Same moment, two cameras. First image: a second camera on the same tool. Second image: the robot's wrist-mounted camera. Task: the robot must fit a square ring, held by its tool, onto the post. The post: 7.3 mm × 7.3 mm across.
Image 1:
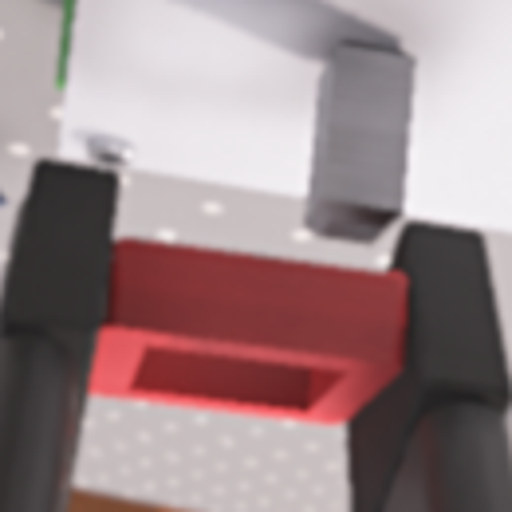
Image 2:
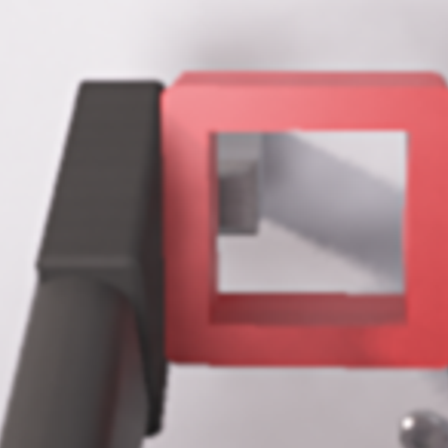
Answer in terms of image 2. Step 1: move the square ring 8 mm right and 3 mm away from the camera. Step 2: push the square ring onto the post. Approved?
No. That move goes the wrong way. Move the square ring 8 mm left and 3 mm away from the camera. Then push it straight on.
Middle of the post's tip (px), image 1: (351, 233)
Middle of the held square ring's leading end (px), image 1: (240, 295)
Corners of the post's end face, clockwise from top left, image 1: (330, 219), (386, 228), (372, 246), (318, 237)
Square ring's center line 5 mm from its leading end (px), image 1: (235, 352)
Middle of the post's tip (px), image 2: (217, 202)
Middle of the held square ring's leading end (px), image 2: (311, 202)
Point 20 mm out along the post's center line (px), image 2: (195, 283)
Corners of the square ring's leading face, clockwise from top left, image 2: (175, 69), (447, 70), (443, 332), (179, 329)
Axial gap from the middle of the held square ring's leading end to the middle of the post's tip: 6 mm
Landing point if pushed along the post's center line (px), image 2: (310, 180)
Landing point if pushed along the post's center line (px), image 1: (249, 224)
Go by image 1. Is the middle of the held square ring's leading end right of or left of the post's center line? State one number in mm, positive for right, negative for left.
-9
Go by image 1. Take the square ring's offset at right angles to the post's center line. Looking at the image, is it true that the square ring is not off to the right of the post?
Yes
